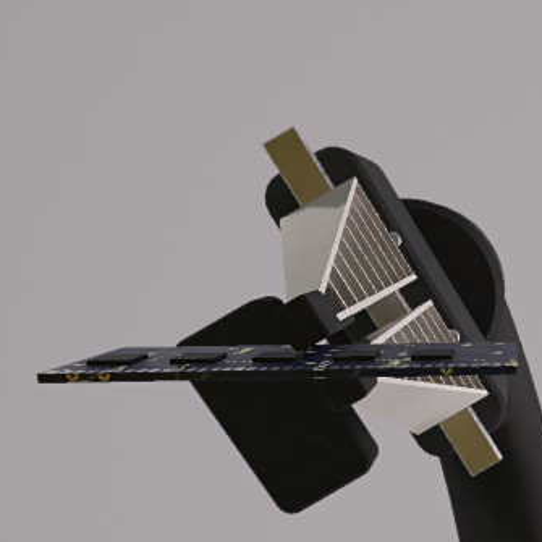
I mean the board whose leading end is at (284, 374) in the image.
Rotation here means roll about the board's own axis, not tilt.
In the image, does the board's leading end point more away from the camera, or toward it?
Toward

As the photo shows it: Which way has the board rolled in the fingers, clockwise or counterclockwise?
Clockwise

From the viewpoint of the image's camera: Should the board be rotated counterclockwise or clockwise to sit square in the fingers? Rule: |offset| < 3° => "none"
Counterclockwise
